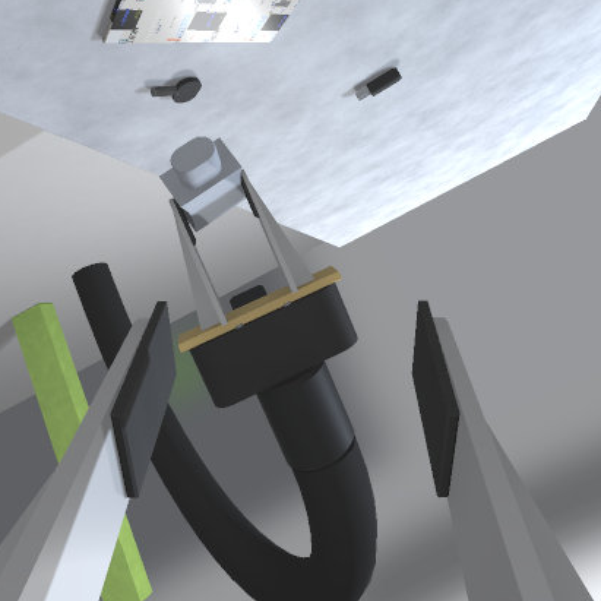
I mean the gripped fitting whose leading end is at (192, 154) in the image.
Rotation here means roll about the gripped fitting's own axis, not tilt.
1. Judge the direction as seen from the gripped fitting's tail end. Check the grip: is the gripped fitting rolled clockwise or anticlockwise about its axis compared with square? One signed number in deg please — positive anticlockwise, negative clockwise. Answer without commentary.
-12
